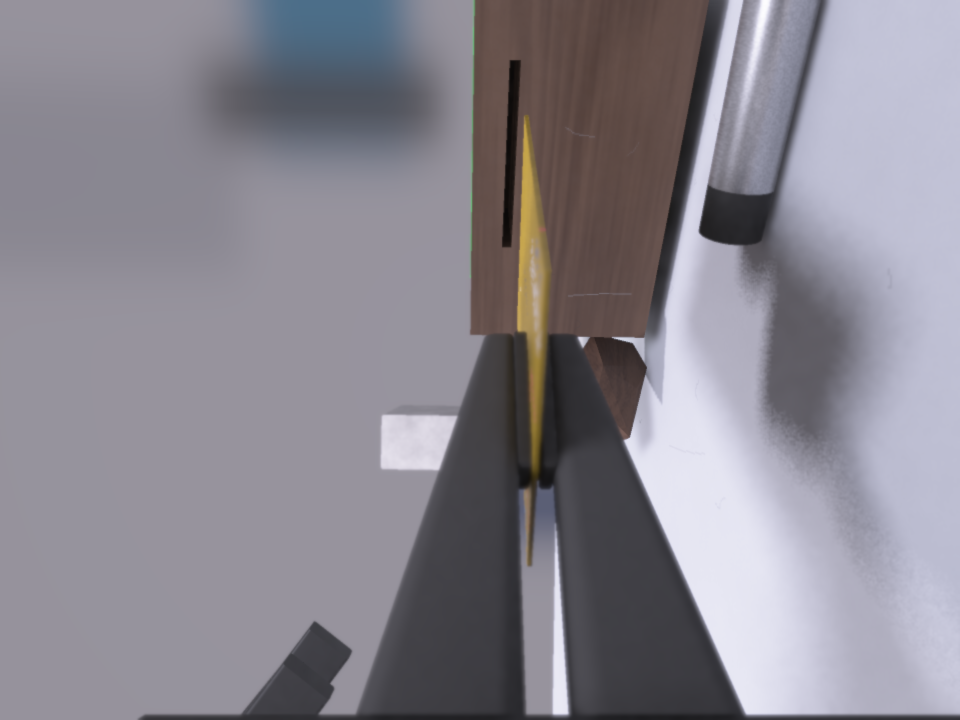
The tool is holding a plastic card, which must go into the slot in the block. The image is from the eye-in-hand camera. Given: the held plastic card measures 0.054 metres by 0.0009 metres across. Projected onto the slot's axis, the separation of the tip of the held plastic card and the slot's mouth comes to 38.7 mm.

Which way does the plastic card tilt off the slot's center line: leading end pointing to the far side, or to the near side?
Far side
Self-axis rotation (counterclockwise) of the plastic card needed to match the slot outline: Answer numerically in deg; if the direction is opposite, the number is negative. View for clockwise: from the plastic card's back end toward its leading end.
-1
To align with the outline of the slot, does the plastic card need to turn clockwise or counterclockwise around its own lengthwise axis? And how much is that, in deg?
Clockwise, 1°
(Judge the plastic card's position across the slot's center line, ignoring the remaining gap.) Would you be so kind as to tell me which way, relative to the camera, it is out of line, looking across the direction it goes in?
Away from the camera
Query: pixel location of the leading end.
(522, 225)
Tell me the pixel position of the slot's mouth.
(510, 161)
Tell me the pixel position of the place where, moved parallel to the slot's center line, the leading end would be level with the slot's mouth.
(515, 175)
